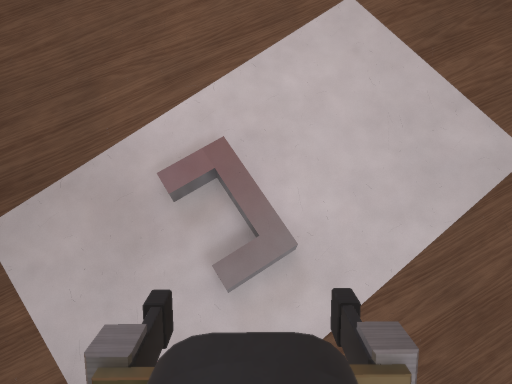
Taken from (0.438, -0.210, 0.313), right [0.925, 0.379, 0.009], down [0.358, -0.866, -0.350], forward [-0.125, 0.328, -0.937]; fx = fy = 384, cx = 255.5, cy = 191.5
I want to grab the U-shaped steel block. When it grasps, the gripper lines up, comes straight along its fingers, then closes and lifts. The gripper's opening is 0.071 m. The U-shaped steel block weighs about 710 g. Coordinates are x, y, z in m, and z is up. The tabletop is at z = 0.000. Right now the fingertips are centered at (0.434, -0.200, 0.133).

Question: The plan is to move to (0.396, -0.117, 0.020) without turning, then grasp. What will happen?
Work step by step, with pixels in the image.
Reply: Open fingertips: (203, 201) and (291, 200)
Their height above the table: 0.020 m
Way in: clear.
The fingers overlap it by 0.006 m from their tips.
They meet a corner or a slope.
That's too steep for friction to hold.
Answer: It slips out of the fingers as they lift.
